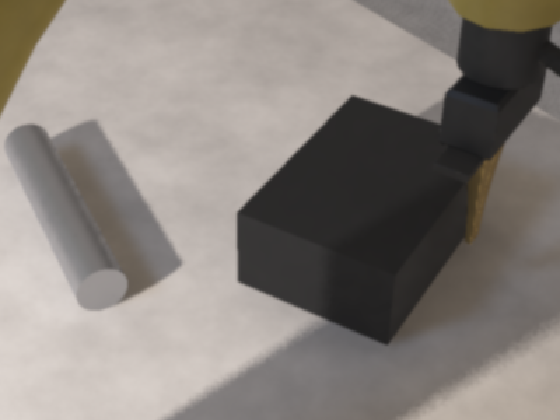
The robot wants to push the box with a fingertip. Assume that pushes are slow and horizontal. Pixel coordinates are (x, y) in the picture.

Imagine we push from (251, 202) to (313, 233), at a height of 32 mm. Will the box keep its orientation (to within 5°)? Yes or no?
No
